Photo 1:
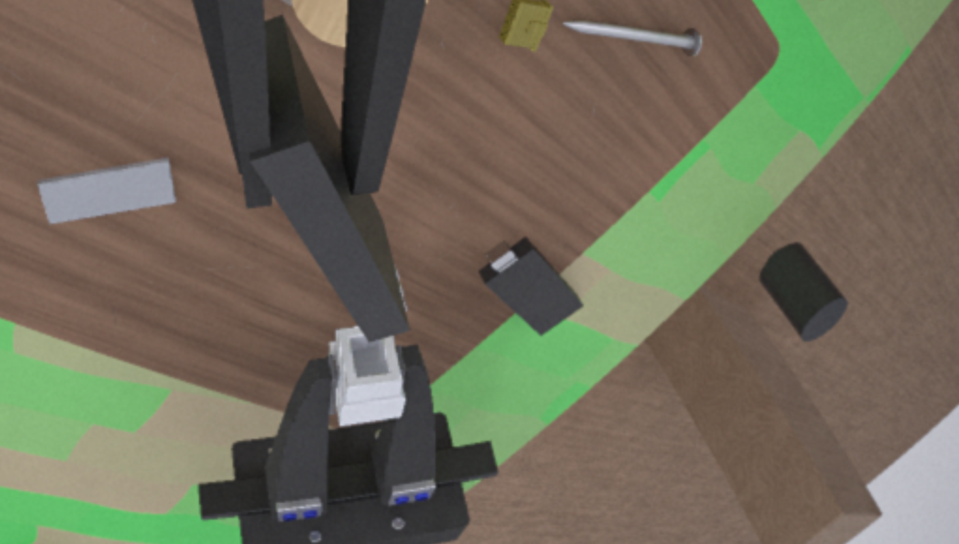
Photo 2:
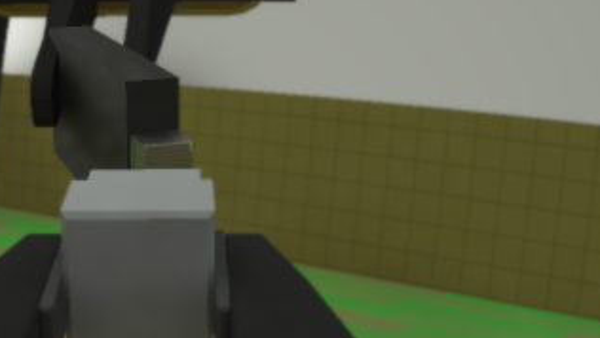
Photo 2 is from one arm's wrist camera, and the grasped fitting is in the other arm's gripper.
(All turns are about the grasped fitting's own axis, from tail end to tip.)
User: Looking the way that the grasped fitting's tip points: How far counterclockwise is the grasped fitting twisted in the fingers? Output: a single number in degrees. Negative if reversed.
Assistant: 0
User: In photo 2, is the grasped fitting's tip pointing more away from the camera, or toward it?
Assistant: toward
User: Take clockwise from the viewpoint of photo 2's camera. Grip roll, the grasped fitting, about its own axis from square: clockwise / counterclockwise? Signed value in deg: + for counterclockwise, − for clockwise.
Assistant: 0
